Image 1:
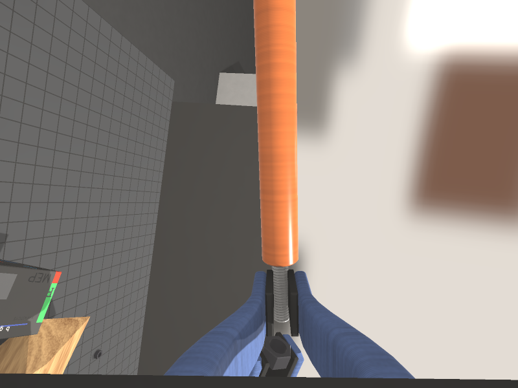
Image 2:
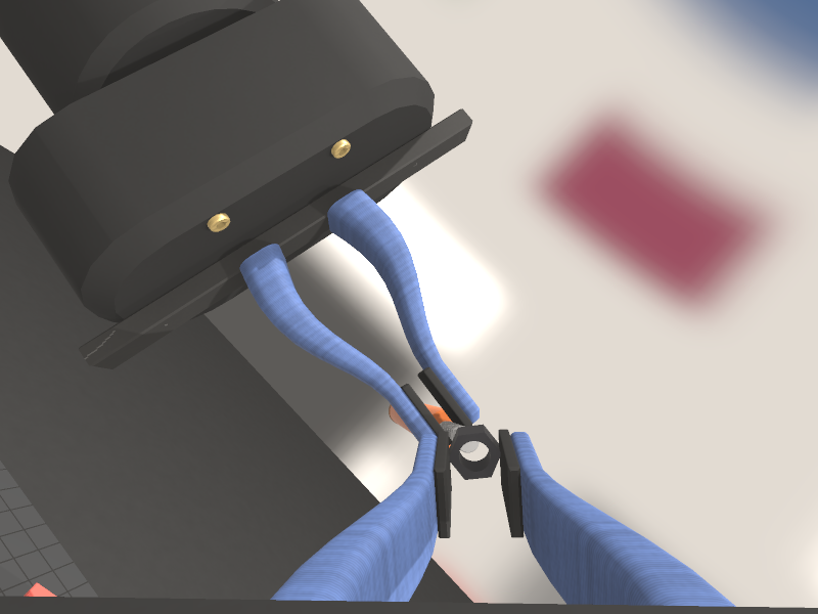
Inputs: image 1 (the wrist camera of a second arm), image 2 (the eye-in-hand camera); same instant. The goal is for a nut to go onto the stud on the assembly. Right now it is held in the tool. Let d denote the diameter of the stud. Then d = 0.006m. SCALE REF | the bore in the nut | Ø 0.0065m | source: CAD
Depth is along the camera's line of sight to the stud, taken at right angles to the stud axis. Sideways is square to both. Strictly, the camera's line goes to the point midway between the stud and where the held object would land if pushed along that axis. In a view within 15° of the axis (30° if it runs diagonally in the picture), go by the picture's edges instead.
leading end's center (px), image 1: (278, 346)
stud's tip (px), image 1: (281, 317)
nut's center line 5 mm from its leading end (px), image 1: (273, 357)
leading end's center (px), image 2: (473, 446)
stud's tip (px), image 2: (468, 440)
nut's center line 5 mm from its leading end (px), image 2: (474, 456)
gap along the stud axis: 10.3 mm
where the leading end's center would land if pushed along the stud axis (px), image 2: (461, 440)
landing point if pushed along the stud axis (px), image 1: (277, 319)
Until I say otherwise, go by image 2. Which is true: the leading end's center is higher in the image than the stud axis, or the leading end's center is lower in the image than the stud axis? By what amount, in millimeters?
0.7 mm lower
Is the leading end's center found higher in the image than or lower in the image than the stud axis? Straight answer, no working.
lower
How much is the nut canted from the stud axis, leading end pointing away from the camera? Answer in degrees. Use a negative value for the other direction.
+8.3
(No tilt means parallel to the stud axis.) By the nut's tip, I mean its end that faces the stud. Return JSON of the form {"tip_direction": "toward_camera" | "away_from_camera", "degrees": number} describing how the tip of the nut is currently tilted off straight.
{"tip_direction": "away_from_camera", "degrees": 8.3}
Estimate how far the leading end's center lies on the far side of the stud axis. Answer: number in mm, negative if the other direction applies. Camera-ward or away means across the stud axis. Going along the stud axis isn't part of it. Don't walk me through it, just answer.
-1.6
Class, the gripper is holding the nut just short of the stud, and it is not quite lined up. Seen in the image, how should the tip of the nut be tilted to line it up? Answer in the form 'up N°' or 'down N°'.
down 19.7°
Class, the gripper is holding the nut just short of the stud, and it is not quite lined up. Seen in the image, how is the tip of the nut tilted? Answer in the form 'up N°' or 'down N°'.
up 19.7°
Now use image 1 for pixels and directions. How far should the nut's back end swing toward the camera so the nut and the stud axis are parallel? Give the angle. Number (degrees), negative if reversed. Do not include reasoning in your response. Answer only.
+2.5
